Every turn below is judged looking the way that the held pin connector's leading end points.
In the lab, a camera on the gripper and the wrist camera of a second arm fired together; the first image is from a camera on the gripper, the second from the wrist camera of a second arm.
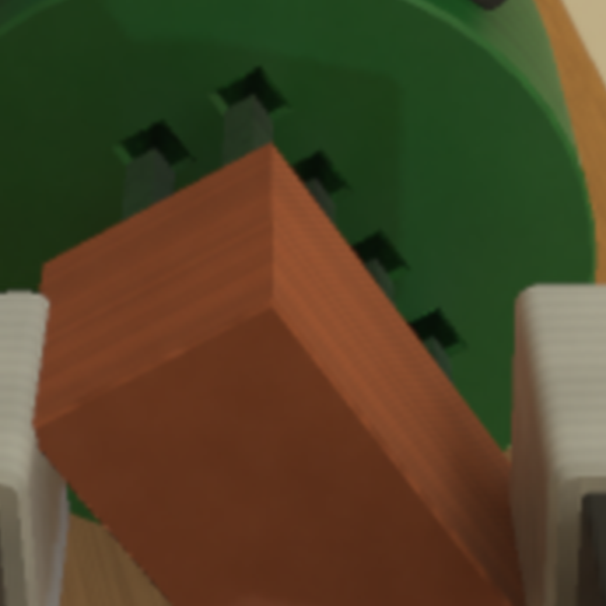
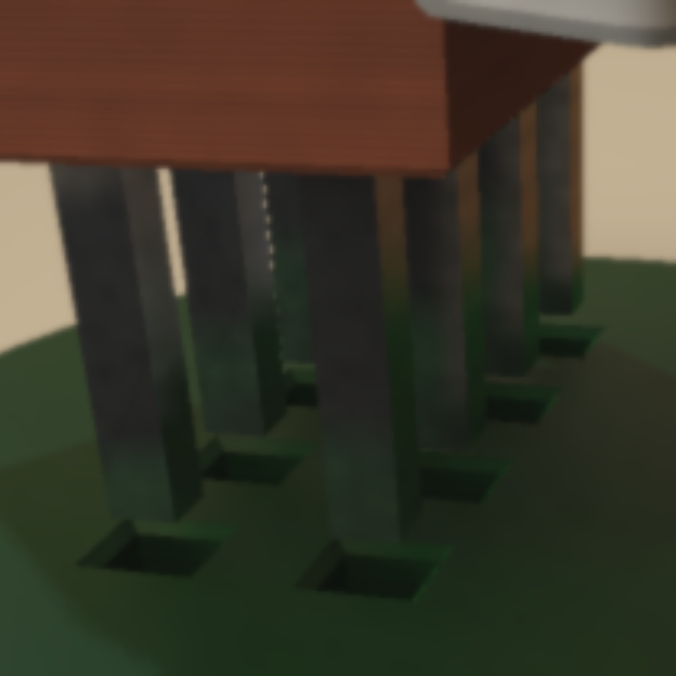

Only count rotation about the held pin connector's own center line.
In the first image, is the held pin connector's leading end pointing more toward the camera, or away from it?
Away
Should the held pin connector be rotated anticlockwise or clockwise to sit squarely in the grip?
Clockwise
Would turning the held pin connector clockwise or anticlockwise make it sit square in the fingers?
Clockwise
